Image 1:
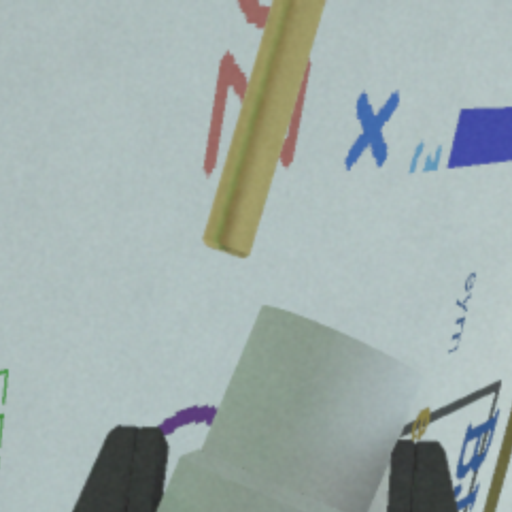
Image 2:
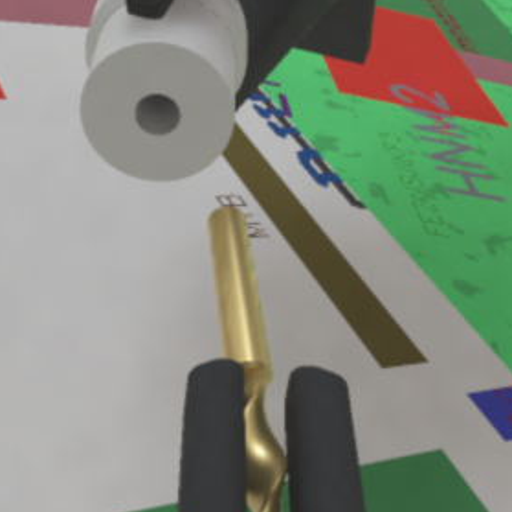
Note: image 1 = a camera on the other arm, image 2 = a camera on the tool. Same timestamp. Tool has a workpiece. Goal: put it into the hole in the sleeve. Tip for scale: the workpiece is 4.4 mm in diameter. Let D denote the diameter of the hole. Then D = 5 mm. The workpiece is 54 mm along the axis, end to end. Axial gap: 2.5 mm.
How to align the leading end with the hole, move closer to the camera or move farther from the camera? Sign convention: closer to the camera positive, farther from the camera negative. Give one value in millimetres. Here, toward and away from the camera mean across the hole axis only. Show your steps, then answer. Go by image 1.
Image 1: leading end at x=224, y=252, hole at x=343, y=343
Image 2: leading end at x=226, y=219, hole at x=157, y=114
Let g be the gap along the axis, d the offset away from image 1's camera, and s the offset to the right in image 1
s ≈ -13.0 mm
In image 1 it looks 3.0 mm out along the axis: 1.0 g - 0.1 d = 3.0
In image 2 it looks 9.3 mm across the axis (right is positive): -0.92 d - 0.39 s = 9.3
Solving: g = 2.5 mm, d = -4.6 mm
=> -4.6

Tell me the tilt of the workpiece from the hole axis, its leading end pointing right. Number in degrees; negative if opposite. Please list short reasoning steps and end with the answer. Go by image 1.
Leading end at x=224, y=252
20 mm back along its center line: x=290, y=29
If it were straight, that would be at x=312, y=43
The difference has a component of 24.6 px left
At about 11.76 px/mm, that's 24.6 / 11.76 = 2.1 mm
Its rear end leans asin(2.1 / 20) = 6° that way, so its leading end points right
=> 6

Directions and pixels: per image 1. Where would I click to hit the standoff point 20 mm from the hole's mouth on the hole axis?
x=427, y=147

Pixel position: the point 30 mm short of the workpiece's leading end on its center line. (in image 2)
x=257, y=429

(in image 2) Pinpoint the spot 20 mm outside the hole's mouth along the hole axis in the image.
x=142, y=215

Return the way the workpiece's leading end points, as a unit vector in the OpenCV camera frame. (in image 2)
[-0.12, -0.61, 0.78]

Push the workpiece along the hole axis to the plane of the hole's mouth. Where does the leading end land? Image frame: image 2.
x=226, y=207

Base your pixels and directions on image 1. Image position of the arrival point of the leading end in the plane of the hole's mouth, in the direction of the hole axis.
x=213, y=278

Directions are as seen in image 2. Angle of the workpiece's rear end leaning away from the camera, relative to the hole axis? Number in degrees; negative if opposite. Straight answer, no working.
4

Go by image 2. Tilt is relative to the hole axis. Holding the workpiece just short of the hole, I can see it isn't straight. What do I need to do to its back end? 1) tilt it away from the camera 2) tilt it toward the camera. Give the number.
2
